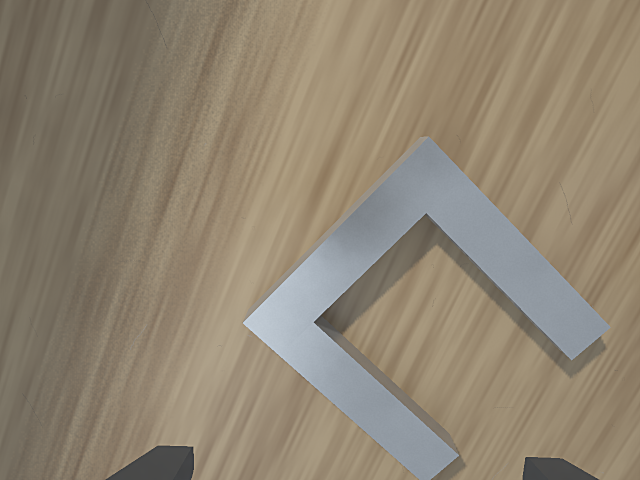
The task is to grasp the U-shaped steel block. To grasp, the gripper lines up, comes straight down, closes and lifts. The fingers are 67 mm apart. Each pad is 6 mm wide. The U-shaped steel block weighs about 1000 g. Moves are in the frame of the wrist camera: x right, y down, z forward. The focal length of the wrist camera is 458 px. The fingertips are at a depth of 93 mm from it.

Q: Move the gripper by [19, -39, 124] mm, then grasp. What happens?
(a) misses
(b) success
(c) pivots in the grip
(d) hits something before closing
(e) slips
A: d

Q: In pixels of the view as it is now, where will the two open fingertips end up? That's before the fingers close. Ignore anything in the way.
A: [305, 251] and [447, 256]

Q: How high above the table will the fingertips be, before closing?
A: 9 mm

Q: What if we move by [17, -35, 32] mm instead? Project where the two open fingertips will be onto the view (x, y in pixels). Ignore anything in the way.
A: [288, 271] and [533, 280]

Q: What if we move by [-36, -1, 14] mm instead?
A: [53, 425] and [342, 434]

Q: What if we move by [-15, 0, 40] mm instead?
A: [180, 391] and [411, 399]

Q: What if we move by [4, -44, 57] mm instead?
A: [253, 239] and [457, 246]
